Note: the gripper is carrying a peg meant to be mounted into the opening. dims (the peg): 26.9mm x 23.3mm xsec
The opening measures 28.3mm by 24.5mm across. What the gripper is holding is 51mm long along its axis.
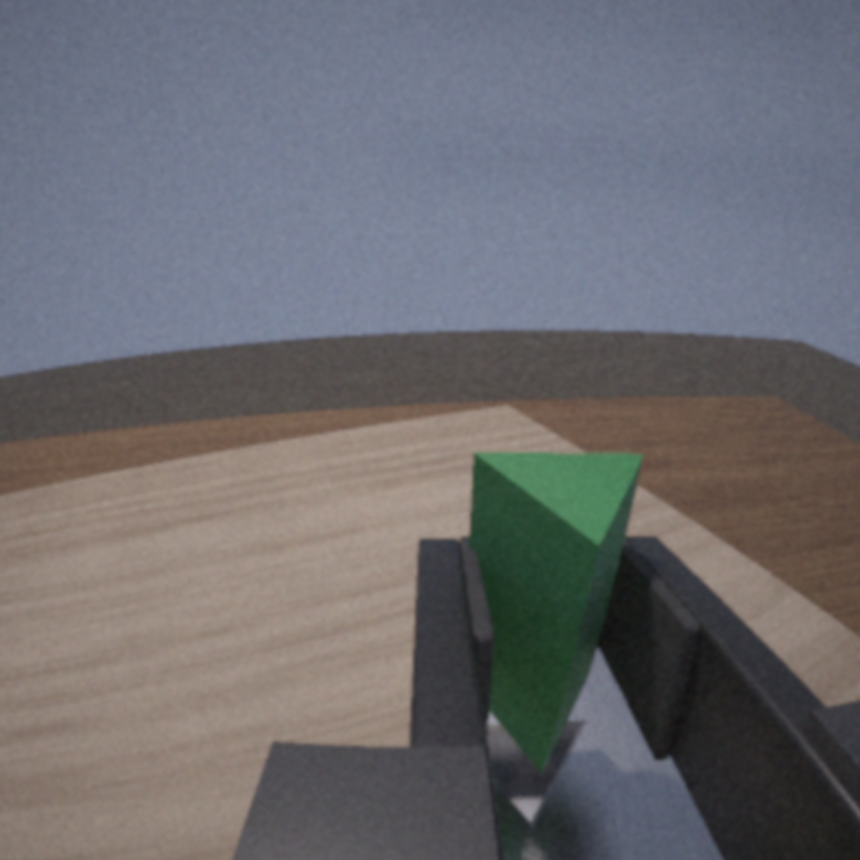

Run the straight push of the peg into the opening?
Not yet. Tilt the peg's upper end 4° away from the viewer, pivoting on its tip. Then push it straight in.
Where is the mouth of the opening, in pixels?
(522, 755)
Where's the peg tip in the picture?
(531, 706)
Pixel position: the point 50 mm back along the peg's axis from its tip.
(571, 485)
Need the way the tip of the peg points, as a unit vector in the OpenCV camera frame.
[0.00, 0.85, 0.53]
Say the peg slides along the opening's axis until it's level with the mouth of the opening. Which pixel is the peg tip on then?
(523, 755)
